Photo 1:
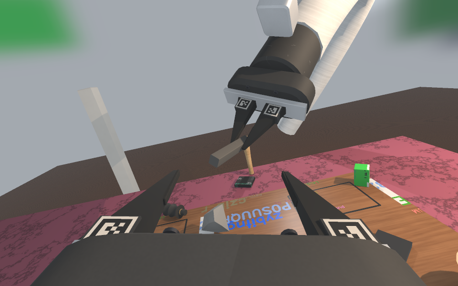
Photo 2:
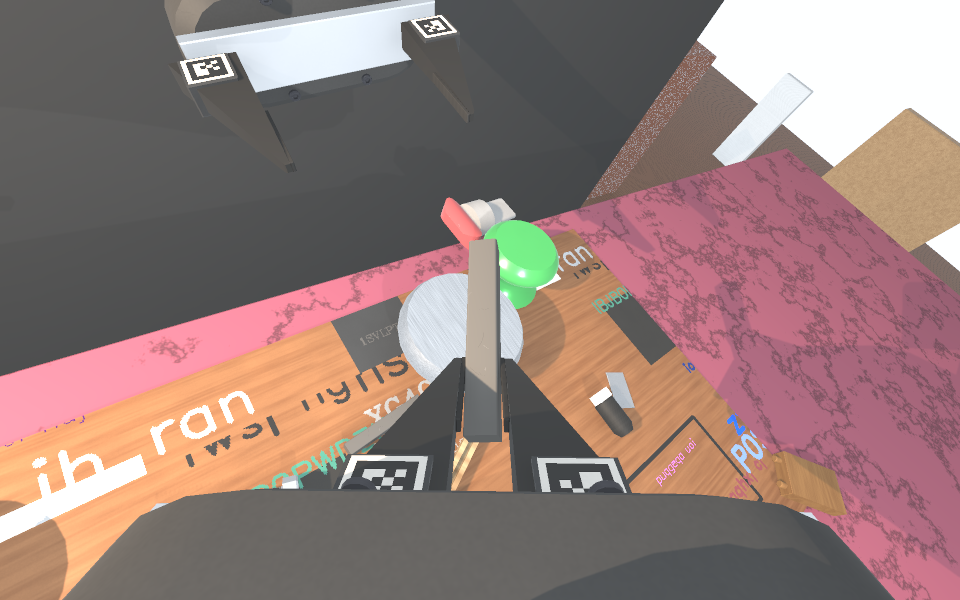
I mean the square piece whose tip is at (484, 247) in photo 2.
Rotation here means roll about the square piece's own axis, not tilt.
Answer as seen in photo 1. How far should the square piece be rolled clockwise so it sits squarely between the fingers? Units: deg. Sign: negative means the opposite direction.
-9
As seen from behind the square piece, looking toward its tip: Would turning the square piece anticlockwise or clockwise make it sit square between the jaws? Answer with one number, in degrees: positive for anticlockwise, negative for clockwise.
-9
